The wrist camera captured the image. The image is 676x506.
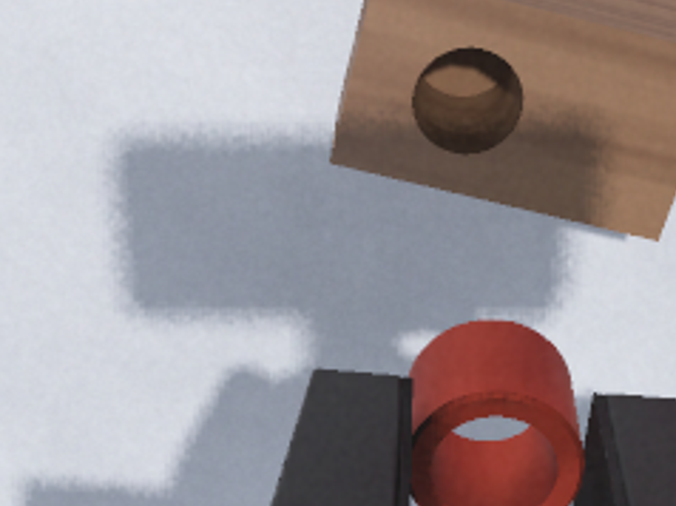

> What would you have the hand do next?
It's lined up and straight, so push it straight in.
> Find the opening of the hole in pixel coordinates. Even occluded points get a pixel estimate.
(467, 101)
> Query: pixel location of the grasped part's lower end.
(488, 392)
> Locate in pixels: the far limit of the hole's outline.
(471, 154)
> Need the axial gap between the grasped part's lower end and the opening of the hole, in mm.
85.9 mm
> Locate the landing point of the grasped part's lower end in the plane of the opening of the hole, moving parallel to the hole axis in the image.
(468, 102)
